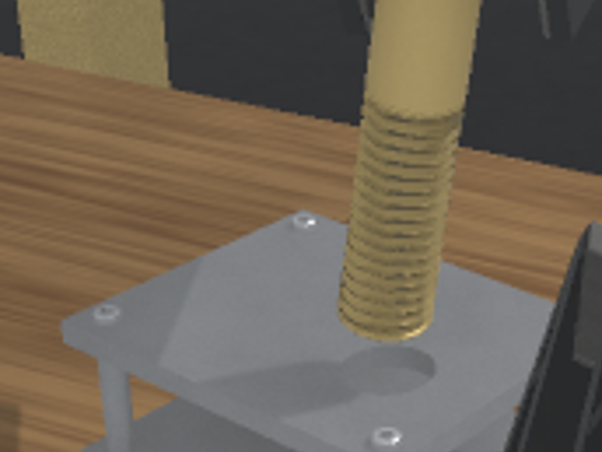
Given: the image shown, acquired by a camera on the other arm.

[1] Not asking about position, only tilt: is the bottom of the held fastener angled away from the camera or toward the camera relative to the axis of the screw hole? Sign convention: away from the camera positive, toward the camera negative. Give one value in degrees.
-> 4.8
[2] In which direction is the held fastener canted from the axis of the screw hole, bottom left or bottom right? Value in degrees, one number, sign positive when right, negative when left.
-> -8.0
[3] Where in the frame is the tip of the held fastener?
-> [384, 316]
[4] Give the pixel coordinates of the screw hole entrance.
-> [387, 369]
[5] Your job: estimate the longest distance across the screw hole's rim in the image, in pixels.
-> 97 px
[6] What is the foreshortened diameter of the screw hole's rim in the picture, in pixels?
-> 49 px
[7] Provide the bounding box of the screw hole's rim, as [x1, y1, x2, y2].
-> [339, 345, 436, 395]
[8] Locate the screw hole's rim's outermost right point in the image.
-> [436, 367]
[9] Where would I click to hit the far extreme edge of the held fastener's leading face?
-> [384, 293]
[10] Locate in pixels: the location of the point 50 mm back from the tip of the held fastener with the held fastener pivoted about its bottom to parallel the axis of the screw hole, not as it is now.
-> [375, 35]
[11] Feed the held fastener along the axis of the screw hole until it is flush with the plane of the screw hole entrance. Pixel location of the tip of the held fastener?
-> [385, 374]
